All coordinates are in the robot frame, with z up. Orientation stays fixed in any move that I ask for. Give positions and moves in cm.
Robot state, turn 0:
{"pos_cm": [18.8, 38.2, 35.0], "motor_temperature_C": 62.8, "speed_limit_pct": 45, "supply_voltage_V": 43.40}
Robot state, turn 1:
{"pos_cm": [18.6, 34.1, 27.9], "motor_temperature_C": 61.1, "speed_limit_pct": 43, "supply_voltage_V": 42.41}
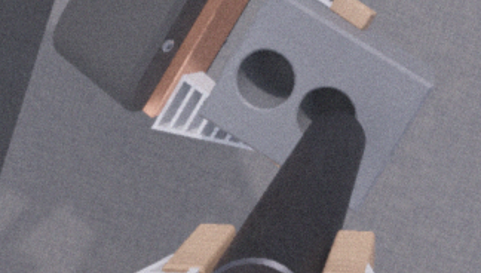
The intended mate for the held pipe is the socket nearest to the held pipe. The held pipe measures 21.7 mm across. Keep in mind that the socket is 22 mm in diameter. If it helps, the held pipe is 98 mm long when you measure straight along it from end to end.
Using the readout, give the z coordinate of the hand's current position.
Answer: 27.9
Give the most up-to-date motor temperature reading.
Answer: 61.1 C
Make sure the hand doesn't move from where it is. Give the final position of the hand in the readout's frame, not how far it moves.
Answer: [18.6, 34.1, 27.9]
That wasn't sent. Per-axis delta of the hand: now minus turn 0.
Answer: [-0.2, -4.1, -7.1]
